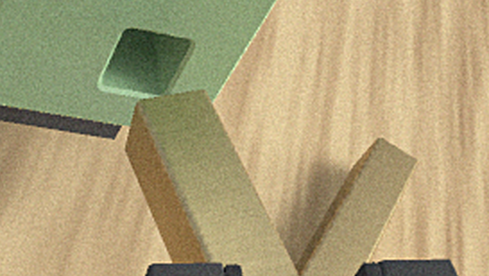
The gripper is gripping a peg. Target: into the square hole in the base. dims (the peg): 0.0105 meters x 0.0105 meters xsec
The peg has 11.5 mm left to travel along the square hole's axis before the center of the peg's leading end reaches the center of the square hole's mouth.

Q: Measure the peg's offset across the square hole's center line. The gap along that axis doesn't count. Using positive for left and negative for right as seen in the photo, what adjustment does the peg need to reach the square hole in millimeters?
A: +1.0 mm
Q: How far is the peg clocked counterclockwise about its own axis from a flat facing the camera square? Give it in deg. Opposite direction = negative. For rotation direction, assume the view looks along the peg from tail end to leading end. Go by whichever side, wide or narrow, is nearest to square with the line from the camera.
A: -28.0
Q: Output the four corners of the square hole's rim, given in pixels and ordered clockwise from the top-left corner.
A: (125, 29), (194, 42), (163, 98), (98, 87)
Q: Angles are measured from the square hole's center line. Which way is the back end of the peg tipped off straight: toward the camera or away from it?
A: The back end is tipped away from the camera.
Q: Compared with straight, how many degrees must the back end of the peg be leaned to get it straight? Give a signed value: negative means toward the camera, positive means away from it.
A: -6.3°
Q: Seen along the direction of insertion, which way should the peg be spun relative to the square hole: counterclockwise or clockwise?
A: It should be spun clockwise.
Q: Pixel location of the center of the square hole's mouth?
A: (145, 65)
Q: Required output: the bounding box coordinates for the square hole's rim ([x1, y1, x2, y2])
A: [98, 29, 194, 98]
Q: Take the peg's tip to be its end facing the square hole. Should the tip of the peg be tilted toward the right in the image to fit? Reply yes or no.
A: yes
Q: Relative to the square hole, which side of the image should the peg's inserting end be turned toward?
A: Right
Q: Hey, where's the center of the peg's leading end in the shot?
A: (163, 119)
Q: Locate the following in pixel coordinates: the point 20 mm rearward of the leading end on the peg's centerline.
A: (213, 229)
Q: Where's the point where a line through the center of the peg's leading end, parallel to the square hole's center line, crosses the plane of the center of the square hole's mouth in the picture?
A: (152, 65)
